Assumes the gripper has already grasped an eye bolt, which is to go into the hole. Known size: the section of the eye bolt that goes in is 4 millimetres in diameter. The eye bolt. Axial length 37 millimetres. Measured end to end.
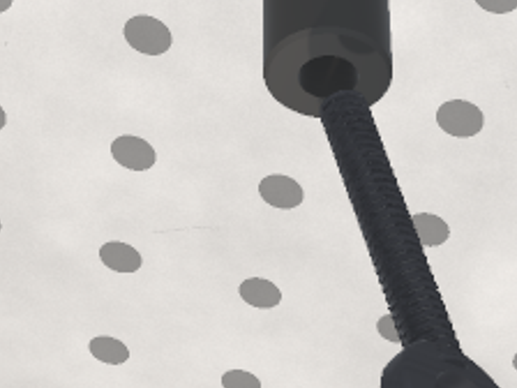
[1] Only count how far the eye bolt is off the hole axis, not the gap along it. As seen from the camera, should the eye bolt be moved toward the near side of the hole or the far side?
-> far

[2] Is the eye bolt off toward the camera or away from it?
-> toward

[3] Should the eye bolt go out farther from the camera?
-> Yes

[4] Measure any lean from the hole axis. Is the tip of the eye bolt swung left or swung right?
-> It's swung left.

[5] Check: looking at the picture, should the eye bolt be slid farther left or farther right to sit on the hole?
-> Farther left
